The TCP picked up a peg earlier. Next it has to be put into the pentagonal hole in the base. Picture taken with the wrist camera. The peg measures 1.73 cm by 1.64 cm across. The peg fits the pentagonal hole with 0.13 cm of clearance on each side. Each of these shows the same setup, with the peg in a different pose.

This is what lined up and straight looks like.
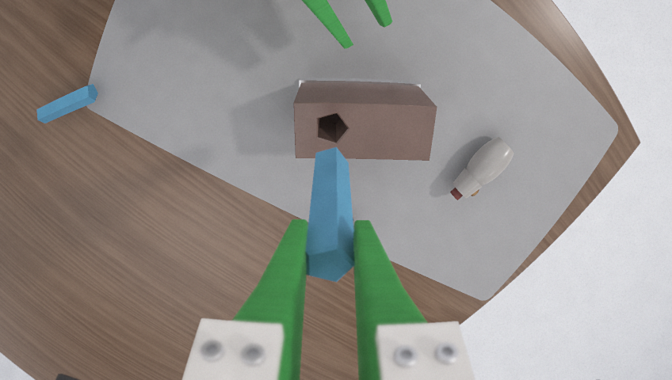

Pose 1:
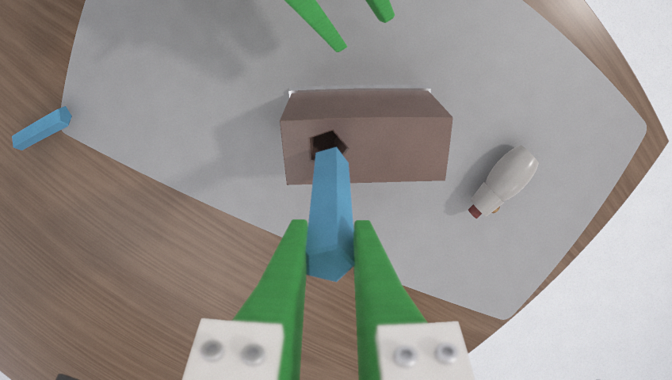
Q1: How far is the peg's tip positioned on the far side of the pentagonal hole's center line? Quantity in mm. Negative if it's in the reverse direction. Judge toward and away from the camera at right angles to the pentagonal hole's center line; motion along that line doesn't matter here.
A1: 3.4

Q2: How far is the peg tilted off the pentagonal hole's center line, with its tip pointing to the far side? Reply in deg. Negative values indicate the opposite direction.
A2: 0

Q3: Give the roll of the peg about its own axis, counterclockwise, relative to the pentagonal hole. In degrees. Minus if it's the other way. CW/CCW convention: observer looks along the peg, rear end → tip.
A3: -3

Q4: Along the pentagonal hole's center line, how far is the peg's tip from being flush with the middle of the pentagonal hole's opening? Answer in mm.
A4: 7.5 mm

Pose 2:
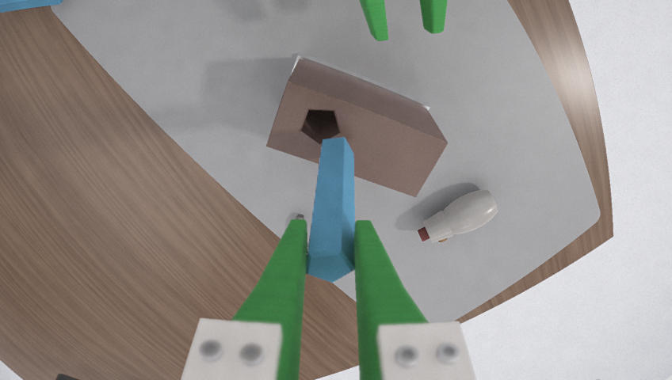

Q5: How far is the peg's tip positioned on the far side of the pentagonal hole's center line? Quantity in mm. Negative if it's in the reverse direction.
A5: 8.6

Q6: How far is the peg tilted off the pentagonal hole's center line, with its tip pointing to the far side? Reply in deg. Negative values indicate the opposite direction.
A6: -4

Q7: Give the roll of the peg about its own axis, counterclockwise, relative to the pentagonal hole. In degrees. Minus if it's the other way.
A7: 12

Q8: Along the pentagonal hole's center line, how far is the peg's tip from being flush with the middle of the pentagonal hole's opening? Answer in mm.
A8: 8.1 mm

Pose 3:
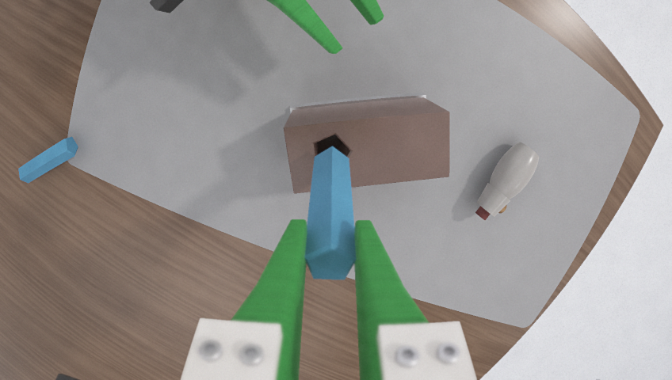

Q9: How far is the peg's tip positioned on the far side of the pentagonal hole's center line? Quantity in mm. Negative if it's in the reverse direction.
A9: 1.0

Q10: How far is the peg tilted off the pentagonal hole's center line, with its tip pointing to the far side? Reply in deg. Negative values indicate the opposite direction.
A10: -8

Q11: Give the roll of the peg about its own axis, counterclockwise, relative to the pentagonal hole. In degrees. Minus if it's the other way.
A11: 9

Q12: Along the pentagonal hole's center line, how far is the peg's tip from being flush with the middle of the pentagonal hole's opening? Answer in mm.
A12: 10.5 mm

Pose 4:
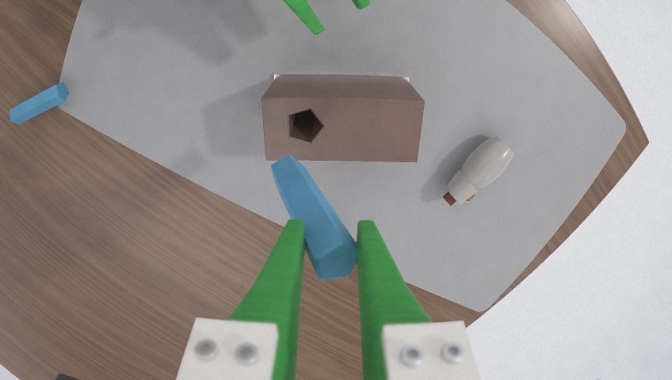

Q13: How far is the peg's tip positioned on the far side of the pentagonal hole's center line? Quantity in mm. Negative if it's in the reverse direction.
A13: 14.3

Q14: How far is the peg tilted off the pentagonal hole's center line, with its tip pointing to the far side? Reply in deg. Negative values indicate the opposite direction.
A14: 8

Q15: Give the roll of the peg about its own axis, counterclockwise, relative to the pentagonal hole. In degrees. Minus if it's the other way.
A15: 9

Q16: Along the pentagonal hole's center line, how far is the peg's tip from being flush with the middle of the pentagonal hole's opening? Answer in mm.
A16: 27.1 mm

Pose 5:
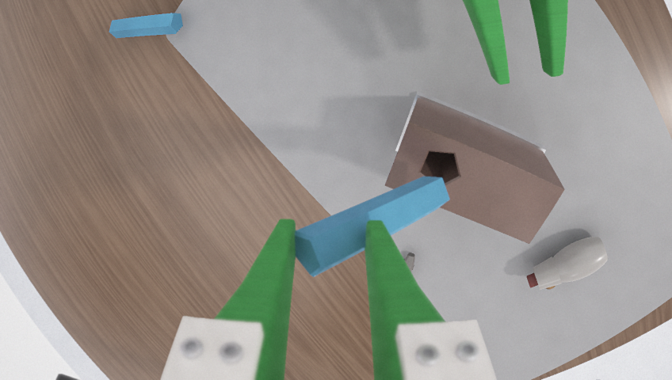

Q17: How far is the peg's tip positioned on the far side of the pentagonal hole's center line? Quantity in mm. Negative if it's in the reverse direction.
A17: 5.0

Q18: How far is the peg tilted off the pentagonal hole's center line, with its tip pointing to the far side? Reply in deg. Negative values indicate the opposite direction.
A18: 5

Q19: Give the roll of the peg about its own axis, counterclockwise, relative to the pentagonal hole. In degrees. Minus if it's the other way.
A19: 14

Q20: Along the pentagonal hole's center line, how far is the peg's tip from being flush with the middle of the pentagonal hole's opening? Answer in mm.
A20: 15.0 mm

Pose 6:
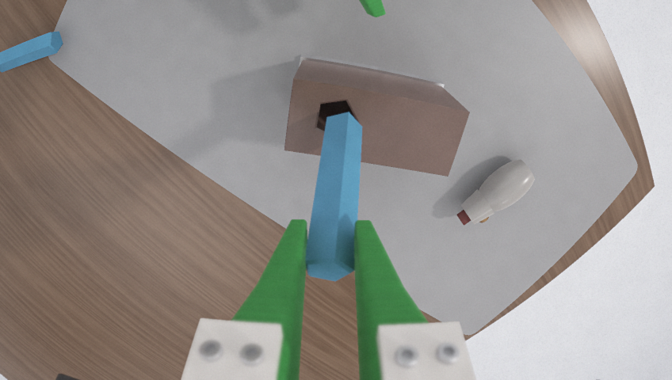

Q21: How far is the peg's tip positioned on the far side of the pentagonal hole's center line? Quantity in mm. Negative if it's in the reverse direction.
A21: 1.0

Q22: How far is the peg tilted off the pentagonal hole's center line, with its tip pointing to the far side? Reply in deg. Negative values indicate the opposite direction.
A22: -19

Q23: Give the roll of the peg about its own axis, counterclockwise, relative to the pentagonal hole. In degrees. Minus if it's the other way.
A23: 11

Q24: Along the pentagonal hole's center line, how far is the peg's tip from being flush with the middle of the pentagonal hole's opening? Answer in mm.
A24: 5.8 mm

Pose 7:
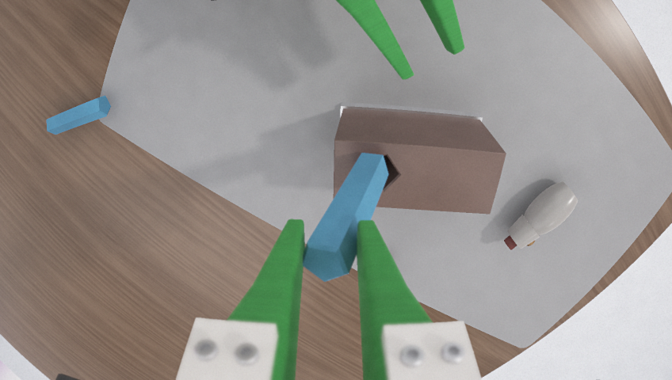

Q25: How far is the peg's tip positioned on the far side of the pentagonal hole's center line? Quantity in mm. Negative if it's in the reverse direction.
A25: -5.1

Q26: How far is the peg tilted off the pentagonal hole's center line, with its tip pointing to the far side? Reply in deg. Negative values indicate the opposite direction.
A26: 1

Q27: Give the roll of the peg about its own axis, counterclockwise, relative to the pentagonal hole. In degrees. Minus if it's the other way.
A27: -16

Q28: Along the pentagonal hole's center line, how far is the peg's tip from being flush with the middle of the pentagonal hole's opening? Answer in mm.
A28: 2.2 mm
